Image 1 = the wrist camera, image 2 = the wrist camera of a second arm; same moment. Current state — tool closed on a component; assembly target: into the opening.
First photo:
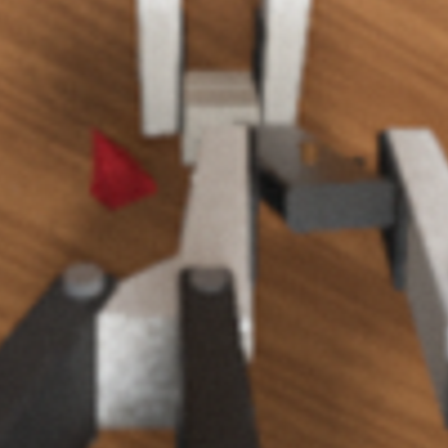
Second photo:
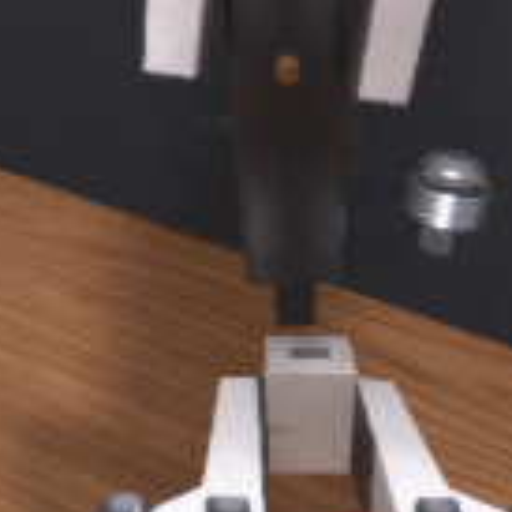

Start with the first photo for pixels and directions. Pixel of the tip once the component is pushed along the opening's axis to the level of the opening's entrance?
(238, 113)
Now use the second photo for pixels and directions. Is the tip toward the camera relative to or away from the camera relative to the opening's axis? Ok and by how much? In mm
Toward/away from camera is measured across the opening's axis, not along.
Toward, 5.5 mm
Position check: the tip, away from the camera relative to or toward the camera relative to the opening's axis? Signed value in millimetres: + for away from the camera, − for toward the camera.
-5.5
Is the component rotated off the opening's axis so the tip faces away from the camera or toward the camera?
Away
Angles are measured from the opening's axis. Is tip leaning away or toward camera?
away
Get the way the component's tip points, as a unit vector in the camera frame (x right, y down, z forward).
[0.05, 0.82, 0.57]
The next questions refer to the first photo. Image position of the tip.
(243, 132)
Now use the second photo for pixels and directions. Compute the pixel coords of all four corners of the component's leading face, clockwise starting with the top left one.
(276, 314), (314, 312), (316, 326), (276, 328)
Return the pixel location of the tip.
(295, 320)
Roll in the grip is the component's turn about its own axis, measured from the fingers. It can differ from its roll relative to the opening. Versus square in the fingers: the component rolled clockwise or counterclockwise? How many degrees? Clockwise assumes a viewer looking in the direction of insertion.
Can't tell exactly from this view: somewhere between 2° clockwise and 32° counterclockwise. A closer look or another angle would help.
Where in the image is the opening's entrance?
(309, 352)
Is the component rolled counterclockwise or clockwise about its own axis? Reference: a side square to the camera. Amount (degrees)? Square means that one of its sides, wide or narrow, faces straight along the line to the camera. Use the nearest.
Can't tell exactly from this view: somewhere between 27° clockwise and 18° counterclockwise. I'd look again from closer, or from another side.
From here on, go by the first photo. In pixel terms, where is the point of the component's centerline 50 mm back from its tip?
(301, 175)
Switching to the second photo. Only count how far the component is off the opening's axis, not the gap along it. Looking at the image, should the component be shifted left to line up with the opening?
No
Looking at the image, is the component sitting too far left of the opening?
Yes
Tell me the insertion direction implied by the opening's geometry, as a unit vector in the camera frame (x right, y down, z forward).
[-0.04, 0.94, 0.34]
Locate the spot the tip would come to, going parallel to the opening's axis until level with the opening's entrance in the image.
(293, 366)
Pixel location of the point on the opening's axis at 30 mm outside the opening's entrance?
(318, 211)
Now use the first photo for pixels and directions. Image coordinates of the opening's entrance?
(222, 135)
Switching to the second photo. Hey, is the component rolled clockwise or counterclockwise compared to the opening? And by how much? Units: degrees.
Hard to tell from this view: probably between 12° clockwise and 22° counterclockwise. I'd look again from closer, or from another side.
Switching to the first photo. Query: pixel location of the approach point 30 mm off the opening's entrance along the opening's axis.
(235, 198)
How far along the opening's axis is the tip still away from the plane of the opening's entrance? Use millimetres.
10.0 mm
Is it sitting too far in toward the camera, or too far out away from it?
Too far in toward the camera
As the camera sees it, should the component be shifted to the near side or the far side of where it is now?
the far side
